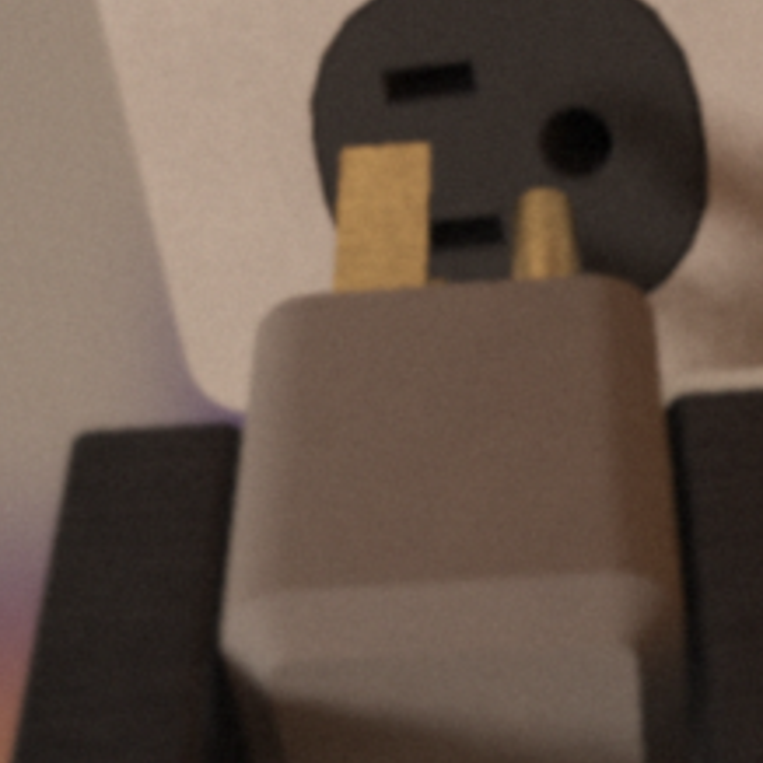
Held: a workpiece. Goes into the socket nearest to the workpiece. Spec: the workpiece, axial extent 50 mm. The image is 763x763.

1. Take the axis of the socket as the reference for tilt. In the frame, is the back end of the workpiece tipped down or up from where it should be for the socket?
down
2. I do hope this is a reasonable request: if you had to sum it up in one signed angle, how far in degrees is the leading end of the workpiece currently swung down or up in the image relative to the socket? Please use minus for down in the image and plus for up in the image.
+20°
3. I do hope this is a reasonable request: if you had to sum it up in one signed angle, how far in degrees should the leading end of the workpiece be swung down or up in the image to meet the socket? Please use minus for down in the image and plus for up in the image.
-20°
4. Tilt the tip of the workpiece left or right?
Right
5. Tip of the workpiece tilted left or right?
Left
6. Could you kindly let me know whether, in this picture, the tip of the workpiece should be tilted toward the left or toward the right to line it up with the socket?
The tip should be tilted toward the right.
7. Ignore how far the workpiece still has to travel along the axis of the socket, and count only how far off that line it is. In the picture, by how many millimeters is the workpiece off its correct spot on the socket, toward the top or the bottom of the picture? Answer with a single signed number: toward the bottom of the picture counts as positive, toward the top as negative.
+1 mm
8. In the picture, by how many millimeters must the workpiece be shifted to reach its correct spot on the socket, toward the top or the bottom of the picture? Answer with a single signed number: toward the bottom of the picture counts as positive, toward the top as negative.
-1 mm
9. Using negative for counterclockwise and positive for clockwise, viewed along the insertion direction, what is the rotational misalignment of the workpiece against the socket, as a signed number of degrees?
+8°
